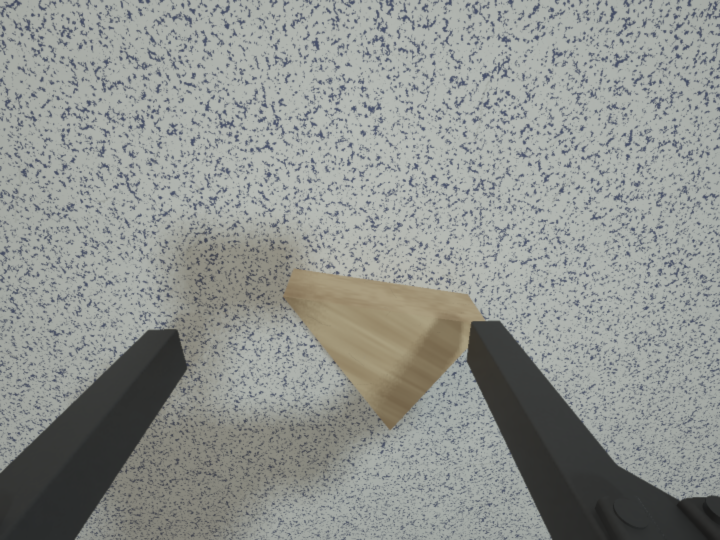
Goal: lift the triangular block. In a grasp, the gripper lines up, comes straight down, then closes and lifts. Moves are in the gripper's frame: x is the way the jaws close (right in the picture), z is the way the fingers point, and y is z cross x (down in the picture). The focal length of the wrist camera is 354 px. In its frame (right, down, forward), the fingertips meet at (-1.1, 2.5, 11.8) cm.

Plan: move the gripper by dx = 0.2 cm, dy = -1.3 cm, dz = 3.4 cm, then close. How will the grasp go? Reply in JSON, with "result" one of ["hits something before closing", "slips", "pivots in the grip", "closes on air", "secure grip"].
{"result": "slips"}

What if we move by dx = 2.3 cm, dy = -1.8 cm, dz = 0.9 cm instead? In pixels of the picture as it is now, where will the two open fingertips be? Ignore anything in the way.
(251, 285) and (532, 278)
